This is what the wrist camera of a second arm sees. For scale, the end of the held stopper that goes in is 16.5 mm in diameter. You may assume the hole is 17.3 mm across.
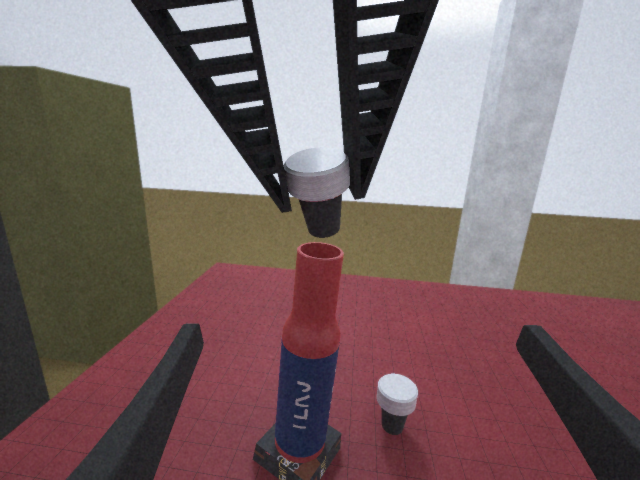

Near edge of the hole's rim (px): (319, 258)
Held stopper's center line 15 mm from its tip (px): (320, 196)

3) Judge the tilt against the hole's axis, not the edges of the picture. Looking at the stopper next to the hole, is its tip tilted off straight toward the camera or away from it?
Its tip is tilted off away from the camera.

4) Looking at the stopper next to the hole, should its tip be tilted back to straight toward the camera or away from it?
Its tip should be tilted back toward the camera.
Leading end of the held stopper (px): (324, 228)
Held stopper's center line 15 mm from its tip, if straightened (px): (328, 191)

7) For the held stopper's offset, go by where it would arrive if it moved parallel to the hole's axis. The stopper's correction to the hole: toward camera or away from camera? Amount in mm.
Away from camera, 2.2 mm.
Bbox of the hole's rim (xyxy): [300, 243, 340, 258]
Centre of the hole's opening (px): (320, 250)
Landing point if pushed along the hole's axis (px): (321, 252)

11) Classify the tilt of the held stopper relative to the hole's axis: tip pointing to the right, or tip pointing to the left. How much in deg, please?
11° right
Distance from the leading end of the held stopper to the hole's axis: 2.3 mm
